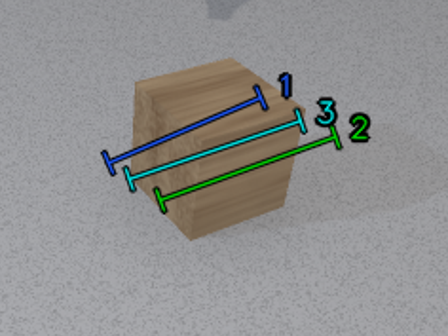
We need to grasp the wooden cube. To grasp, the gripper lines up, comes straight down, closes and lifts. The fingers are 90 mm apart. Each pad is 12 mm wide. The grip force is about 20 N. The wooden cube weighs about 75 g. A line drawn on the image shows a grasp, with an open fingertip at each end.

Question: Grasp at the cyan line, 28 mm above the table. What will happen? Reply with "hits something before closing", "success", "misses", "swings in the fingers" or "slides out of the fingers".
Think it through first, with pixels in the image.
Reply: Open fingertips: [129, 179] and [300, 120]
Way in: clear.
The fingers overlap it by 22 mm from their tips.
Width at the pads: 49 mm
Once gripped, the pads press on it head-on.
Weight: about 75 g
Center of mass: [211, 146], 6 mm horizontally from the middle of where it's gripped
The pads can hold that.
Answer: success
